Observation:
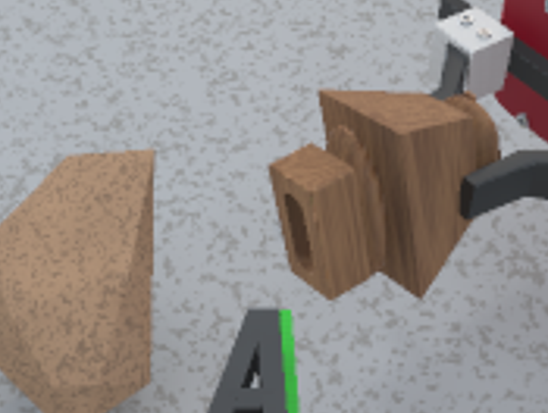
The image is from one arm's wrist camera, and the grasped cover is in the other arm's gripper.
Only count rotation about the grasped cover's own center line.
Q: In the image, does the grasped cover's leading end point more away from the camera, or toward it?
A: toward

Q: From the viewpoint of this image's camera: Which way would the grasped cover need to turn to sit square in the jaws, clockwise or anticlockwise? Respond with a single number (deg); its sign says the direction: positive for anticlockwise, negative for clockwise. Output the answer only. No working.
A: -14

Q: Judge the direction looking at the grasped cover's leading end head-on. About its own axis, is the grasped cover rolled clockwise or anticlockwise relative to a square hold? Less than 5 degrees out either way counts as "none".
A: anticlockwise

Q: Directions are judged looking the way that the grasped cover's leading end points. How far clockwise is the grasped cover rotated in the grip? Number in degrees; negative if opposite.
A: 14
